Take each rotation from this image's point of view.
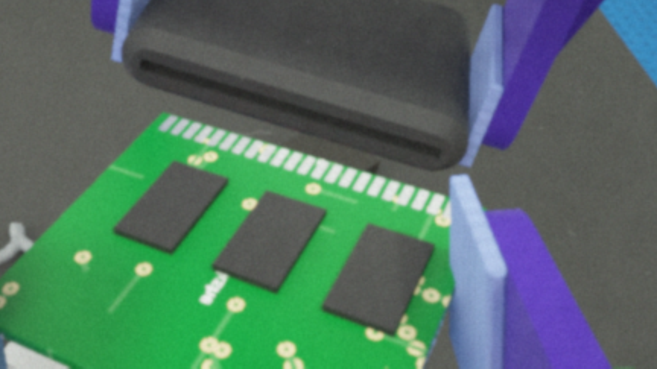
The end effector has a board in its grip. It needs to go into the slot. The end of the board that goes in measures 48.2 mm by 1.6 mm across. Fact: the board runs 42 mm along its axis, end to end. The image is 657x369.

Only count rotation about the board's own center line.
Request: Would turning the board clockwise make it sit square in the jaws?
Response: no
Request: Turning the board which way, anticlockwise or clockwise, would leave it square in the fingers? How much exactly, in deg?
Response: anticlockwise, 3°
